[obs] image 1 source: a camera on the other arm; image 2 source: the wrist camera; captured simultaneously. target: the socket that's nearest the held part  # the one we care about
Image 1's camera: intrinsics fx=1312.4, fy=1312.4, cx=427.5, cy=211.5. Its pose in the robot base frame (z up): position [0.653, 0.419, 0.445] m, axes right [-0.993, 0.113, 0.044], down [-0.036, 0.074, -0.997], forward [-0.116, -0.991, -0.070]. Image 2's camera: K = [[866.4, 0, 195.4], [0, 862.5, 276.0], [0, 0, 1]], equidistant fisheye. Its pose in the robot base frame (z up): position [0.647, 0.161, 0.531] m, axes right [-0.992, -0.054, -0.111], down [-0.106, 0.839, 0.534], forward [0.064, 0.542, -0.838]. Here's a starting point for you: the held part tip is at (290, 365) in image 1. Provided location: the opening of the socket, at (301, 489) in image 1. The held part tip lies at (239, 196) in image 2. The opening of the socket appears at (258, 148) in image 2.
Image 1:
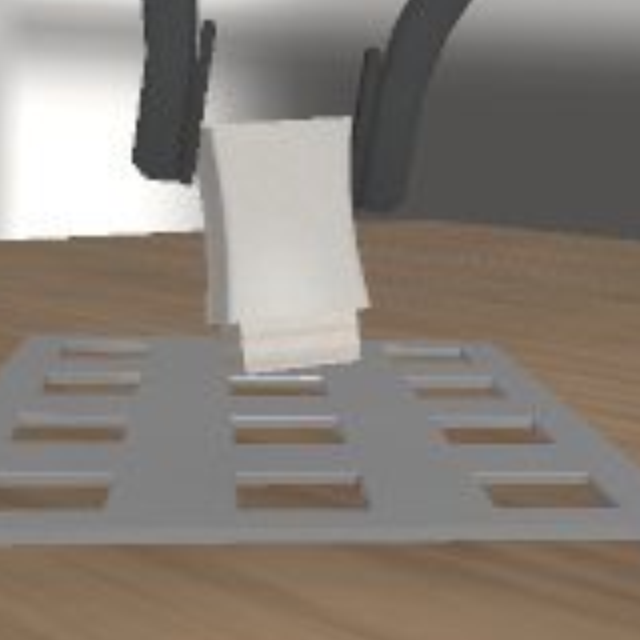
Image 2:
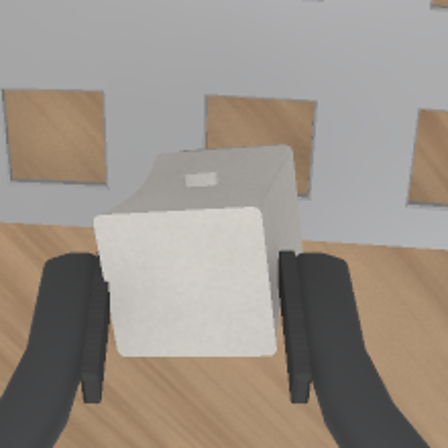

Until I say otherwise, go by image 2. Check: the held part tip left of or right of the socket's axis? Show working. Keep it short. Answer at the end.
Tip at (239, 196), socket at (258, 148)
Gap along the axis ≈ 19.0 mm
Pushed straight in, it lands at (246, 149)
Its miss has a component of 12.1 px left
Scale that way ≈ 5.55 px/mm
Offset = 12.1 / 5.55 = 2.2 mm
Final answer: Left
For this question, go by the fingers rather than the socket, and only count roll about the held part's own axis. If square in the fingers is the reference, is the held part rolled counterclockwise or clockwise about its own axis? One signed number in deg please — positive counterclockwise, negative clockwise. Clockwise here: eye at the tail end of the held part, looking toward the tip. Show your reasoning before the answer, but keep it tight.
Across its tip, its midline runs from (190, 199) to (288, 193)
Square in the fingers, that would run from (190, 192) to (288, 200)
So it's rolled about 8° counterclockwise
Final answer: 8
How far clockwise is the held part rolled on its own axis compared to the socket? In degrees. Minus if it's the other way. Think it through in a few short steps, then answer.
Across its tip, its midline runs from (190, 199) to (288, 193)
Matched to the socket, that would run from (190, 191) to (288, 202)
So it's rolled about 10° counterclockwise
Final answer: -10
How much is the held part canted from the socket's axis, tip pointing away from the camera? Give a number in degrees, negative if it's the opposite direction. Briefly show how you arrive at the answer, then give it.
Tip at (239, 196)
30 mm back along its center line: (195, 269)
If it were straight, that would be at (223, 299)
The difference has a component of 24.1 px closer to the camera
At about 6.38 px/mm, that's 24.1 / 6.38 = 3.8 mm
Its tail end leans asin(3.8 / 30) = 7° that way, so its tip points farther from the camera
Final answer: 7
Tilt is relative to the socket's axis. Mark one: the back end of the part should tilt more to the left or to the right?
right
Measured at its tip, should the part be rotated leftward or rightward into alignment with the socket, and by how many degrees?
Leftward, 8°
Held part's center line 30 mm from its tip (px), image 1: (271, 165)
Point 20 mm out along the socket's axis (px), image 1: (305, 358)
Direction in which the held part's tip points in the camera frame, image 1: [0.10, 0.99, -0.05]
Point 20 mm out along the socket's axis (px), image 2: (252, 199)
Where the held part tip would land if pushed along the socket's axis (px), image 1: (286, 489)
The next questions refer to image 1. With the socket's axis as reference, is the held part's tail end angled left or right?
Left
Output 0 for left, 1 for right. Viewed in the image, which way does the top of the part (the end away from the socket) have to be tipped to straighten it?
1
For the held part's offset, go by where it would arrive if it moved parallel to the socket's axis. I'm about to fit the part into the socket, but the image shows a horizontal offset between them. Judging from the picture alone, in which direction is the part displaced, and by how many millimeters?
Left, 2.2 mm.
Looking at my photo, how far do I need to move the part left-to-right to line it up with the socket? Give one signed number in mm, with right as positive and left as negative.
+2.2 mm
